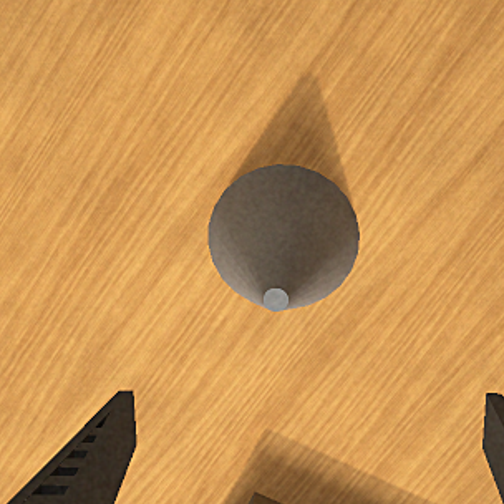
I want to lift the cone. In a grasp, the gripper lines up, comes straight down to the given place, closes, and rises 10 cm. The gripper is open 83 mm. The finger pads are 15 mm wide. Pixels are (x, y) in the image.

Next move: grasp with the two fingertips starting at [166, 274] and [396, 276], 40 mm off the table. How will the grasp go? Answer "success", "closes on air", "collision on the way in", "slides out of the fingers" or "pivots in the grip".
success
